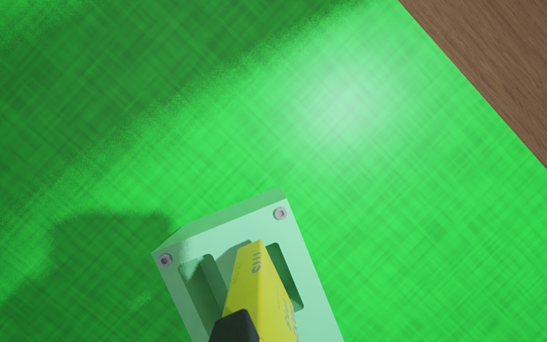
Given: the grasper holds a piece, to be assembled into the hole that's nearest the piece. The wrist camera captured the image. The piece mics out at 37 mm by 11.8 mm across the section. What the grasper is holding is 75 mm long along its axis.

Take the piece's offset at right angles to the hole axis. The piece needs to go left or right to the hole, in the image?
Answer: Right
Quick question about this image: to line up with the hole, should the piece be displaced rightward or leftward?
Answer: It should be displaced rightward.
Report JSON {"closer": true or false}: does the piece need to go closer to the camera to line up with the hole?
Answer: {"closer": false}
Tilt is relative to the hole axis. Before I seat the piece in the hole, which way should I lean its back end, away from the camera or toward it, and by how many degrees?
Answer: Toward the camera, by 2.6 degrees.
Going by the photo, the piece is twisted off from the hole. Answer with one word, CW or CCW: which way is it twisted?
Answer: CCW
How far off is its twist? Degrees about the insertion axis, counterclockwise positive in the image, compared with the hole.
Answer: +1.9
